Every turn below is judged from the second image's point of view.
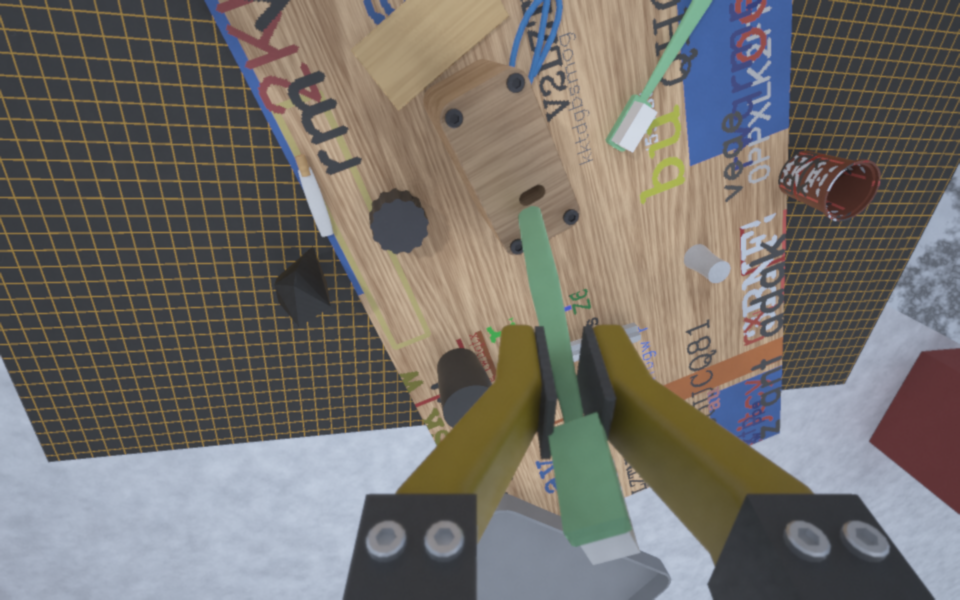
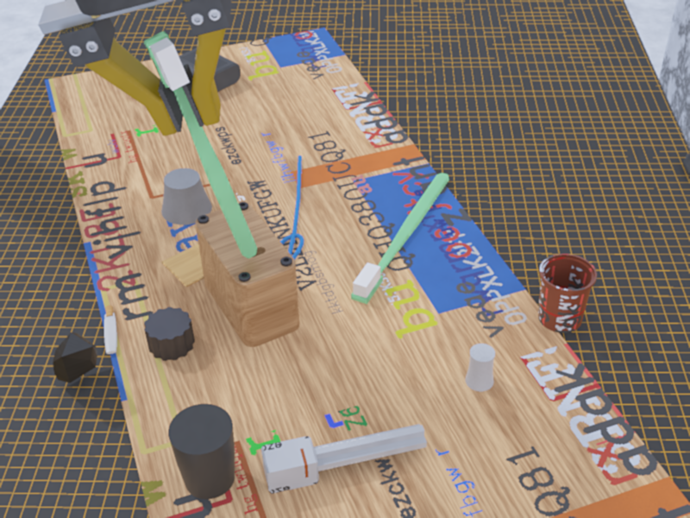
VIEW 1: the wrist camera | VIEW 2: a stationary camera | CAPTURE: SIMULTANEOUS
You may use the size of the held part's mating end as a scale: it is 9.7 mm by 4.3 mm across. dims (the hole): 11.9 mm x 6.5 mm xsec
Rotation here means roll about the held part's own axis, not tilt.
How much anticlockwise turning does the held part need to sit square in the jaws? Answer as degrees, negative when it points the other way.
-26

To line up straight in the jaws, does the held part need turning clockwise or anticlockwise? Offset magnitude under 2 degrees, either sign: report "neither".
Clockwise
